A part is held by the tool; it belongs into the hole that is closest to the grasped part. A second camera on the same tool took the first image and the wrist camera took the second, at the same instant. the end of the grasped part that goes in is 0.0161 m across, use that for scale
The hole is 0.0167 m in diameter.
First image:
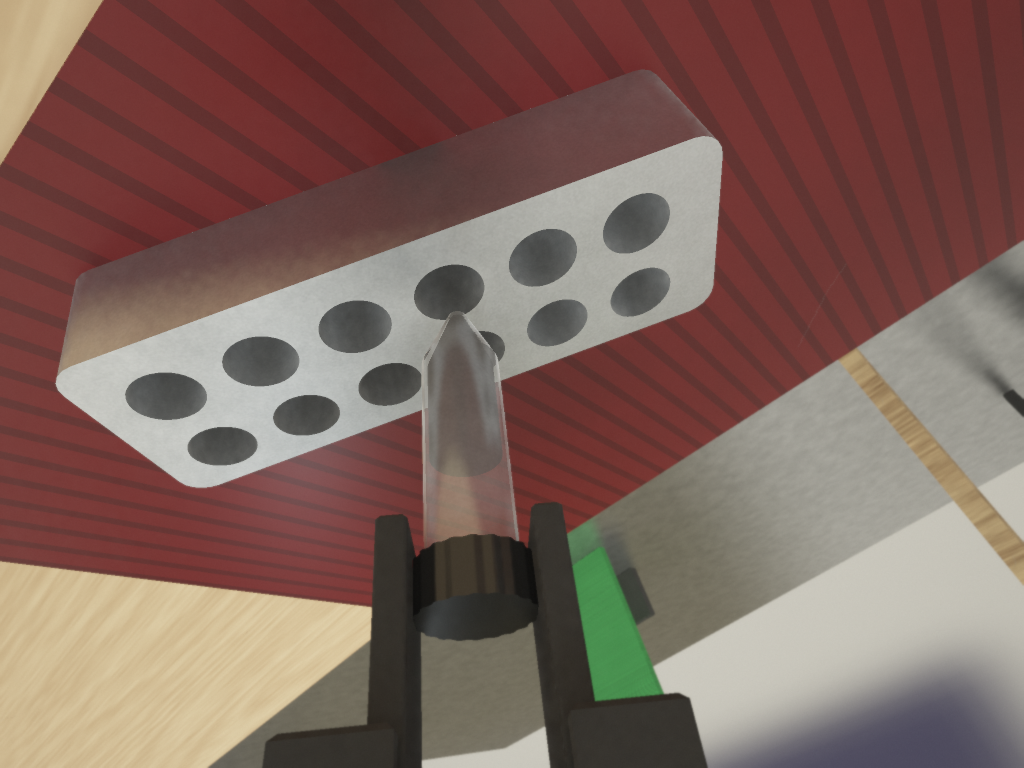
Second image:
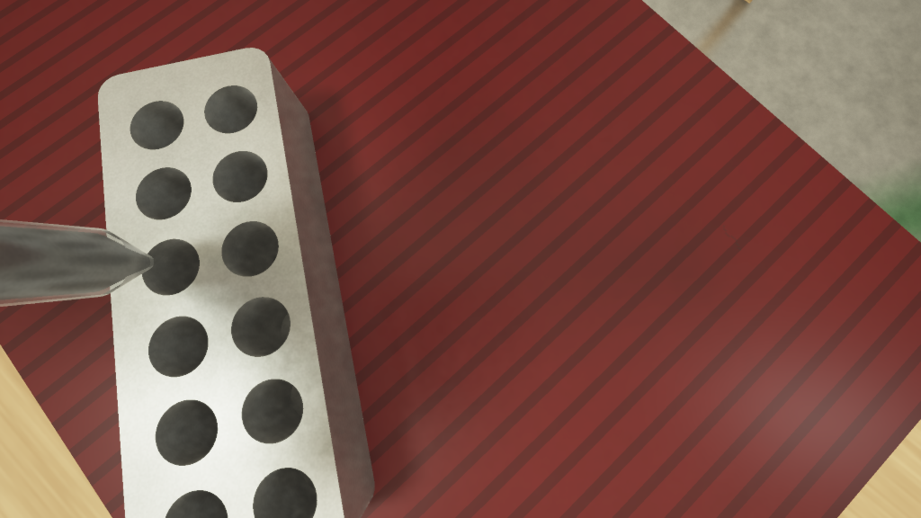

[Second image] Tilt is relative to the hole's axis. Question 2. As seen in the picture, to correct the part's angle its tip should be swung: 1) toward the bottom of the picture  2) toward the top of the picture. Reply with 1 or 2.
1
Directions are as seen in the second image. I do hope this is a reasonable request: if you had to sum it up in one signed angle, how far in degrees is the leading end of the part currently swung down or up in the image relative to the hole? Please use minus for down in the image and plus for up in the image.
+11°
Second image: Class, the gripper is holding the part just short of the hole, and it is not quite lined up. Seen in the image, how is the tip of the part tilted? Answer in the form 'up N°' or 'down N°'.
up 11°
